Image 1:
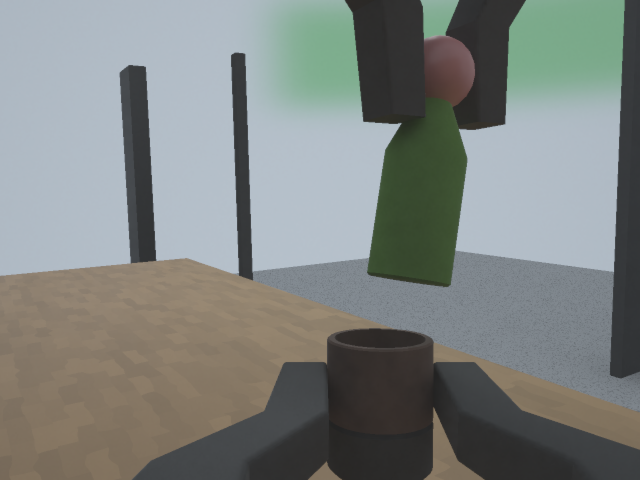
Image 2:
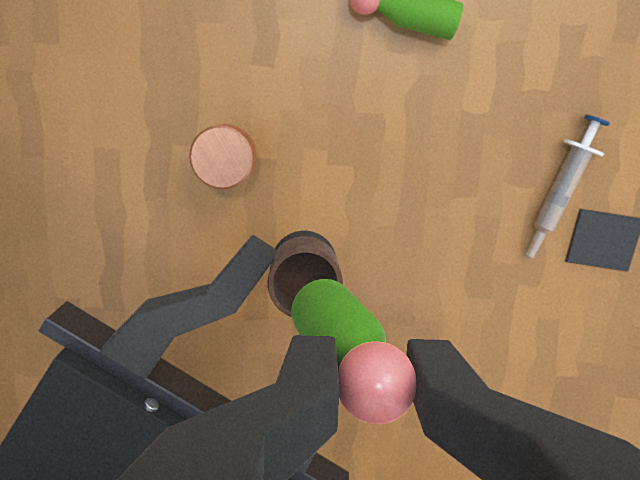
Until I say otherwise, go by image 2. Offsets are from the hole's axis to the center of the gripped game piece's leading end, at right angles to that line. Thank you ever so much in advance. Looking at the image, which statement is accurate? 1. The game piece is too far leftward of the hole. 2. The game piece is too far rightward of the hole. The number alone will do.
2

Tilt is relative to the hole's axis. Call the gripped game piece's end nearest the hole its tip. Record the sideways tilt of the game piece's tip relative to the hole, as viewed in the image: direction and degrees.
Left, 11°

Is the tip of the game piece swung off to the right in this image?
No.

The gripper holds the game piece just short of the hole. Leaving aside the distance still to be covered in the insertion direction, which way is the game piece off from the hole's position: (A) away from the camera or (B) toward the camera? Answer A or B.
A

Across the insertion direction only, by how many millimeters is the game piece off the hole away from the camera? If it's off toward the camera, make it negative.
+4.3 mm

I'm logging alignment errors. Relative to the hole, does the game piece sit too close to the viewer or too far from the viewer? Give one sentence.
It sits too far from the viewer.
